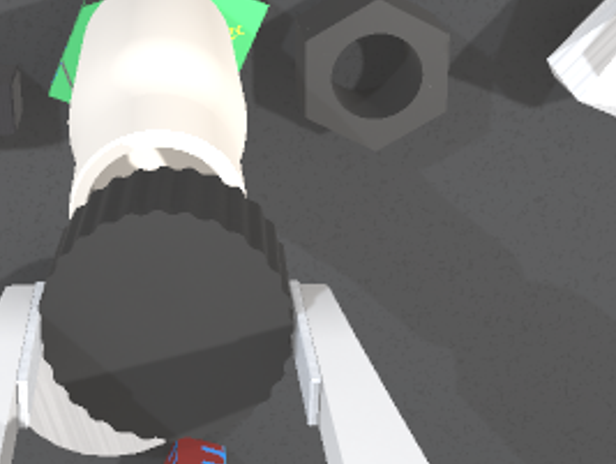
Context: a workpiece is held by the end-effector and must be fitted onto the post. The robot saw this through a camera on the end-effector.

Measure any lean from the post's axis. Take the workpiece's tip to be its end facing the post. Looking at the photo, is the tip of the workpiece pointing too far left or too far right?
It's pointing too far right.

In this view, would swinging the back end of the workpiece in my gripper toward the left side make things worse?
Yes

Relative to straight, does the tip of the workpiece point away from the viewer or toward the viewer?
away

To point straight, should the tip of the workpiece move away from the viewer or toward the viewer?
toward

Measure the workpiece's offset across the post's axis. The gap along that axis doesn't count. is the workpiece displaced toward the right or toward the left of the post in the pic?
toward the right

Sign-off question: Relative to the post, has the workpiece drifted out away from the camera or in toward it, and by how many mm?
Out away from the camera, 1.7 mm

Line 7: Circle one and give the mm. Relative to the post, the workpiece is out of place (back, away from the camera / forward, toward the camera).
Back, away from the camera, 1.7 mm

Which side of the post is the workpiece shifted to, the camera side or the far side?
The far side, 1.7 mm.
